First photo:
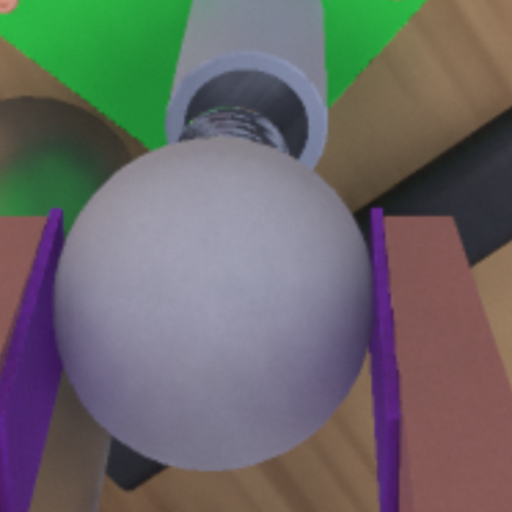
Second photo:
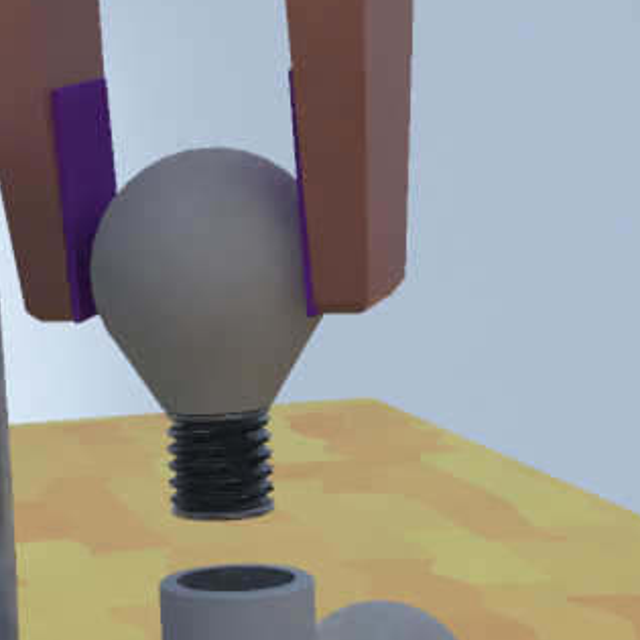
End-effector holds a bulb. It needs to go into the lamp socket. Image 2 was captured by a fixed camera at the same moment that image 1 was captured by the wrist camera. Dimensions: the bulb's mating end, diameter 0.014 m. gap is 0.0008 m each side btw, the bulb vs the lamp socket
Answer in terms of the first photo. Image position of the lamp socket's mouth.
[246, 127]
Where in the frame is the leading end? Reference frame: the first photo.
[231, 158]
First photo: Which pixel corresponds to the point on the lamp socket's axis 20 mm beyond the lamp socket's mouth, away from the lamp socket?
[239, 200]
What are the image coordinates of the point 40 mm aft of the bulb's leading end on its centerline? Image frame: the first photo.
[209, 344]
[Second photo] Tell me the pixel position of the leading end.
[222, 512]
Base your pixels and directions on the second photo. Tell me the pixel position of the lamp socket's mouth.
[235, 578]
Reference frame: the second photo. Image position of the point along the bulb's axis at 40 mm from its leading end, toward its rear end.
[207, 206]
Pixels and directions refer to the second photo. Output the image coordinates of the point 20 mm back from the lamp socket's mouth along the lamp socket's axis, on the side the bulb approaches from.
[228, 428]
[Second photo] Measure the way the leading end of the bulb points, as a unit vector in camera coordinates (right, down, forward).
[0.08, 0.99, 0.15]
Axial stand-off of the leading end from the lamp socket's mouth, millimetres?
8.9 mm
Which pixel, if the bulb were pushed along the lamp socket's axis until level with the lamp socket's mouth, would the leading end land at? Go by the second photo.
[225, 578]
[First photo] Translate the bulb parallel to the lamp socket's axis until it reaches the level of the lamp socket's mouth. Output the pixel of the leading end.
[234, 127]
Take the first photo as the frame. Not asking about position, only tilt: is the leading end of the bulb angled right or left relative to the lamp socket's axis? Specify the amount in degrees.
0.0 deg
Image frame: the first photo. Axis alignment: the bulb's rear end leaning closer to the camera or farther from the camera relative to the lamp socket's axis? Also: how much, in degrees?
0.0 deg
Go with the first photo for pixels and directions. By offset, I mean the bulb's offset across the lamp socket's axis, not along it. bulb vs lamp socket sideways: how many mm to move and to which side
1.4 mm, right
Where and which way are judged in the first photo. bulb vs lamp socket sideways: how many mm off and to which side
1.4 mm, left
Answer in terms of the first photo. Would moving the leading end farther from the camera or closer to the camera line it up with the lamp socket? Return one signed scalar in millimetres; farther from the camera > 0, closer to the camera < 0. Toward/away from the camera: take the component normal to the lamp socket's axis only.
-0.2
